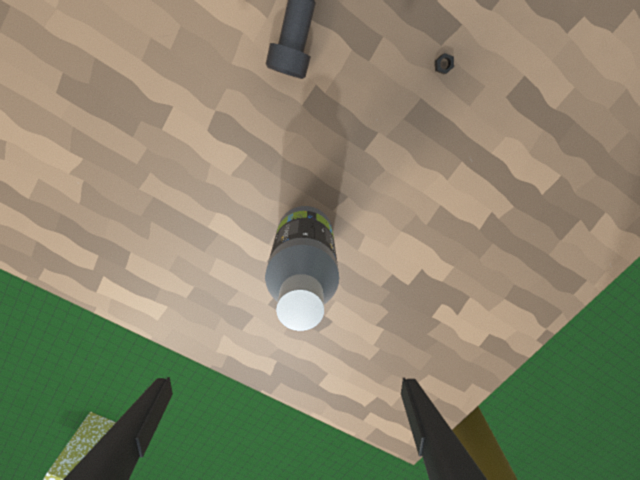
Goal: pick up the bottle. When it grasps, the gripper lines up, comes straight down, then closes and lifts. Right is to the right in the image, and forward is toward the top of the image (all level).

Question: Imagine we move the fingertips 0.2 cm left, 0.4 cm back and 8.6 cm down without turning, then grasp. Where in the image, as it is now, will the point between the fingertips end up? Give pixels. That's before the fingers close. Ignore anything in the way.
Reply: [294, 291]

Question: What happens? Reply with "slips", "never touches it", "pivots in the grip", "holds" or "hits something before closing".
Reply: holds

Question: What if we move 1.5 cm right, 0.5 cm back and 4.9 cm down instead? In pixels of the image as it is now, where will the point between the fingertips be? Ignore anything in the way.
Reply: [319, 326]

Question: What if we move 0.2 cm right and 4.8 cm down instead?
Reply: [296, 320]
